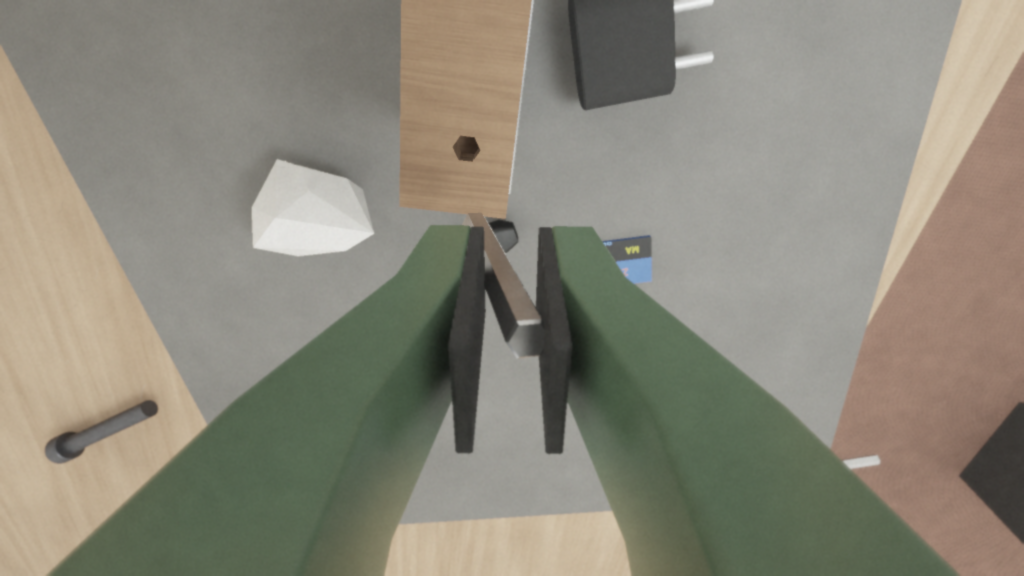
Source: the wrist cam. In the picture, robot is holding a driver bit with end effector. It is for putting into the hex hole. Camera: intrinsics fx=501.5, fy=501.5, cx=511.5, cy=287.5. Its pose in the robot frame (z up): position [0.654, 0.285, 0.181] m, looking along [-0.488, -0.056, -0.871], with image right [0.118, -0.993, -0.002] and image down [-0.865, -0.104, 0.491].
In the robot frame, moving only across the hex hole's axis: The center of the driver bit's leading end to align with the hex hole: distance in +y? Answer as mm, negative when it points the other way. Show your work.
Move right ≈ -5.9 mm, along [-0.15, -0.99, 0.00]
Move away from the camera ≈ -11.1 mm, along [-0.99, 0.15, 0.00]
y: -5.9 × -0.99 + -11.1 × 0.15 = 4.2 mm
Final answer: 4.2
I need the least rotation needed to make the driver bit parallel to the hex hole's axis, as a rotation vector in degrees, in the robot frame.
[-10, -8, 0]
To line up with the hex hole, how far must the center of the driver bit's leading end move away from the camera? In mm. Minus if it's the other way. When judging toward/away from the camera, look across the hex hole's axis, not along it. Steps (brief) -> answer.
Tip at [474, 224], hex hole at [466, 148]
Gap along the axis ≈ 17.4 mm
Pushed straight in, it lands at [479, 197]
Its miss has a component of 44.0 px away from the camera
Scale that way ≈ 3.96 px/mm
Offset = 44.0 / 3.96 = 11.1 mm
Final answer: -11.1
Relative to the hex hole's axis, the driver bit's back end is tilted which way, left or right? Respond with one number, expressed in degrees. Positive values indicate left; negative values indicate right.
-9
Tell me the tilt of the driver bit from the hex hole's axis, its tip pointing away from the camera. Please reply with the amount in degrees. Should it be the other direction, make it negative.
9
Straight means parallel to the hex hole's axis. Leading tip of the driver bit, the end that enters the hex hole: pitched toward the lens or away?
Away
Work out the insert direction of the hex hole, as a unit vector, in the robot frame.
[0.00, 0.00, -1.00]
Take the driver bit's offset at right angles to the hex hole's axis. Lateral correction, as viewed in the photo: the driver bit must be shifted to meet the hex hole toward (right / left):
Left
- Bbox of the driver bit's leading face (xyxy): [462, 212, 487, 235]
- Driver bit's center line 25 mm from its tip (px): [492, 261]
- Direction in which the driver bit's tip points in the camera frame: [-0.19, -0.38, 0.91]
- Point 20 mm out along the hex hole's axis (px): [458, 173]
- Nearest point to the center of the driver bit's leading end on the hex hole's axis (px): [459, 169]
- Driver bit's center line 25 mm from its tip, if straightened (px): [465, 277]
